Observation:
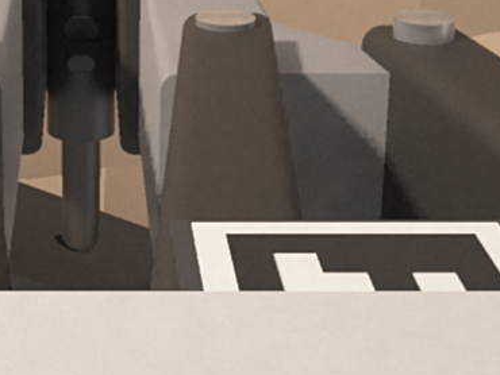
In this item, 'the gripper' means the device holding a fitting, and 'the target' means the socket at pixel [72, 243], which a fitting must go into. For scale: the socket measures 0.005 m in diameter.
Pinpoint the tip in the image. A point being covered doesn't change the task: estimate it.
(81, 242)
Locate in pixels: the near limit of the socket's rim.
(70, 249)
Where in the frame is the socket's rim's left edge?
(54, 236)
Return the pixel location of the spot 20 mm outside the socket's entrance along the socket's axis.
(127, 103)
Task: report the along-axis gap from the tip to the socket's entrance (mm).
5.7 mm
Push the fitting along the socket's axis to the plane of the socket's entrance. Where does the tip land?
(64, 284)
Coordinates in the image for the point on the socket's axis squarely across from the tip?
(87, 204)
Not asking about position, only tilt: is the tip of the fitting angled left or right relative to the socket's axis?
right
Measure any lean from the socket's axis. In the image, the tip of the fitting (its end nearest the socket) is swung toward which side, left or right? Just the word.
right
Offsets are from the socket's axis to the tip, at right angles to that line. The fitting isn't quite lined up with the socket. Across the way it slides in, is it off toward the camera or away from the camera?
toward
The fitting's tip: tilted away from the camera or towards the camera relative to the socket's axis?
away
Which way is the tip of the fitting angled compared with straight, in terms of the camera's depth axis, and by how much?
Away from the camera, 8°
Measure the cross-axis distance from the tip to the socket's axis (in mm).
14.8 mm
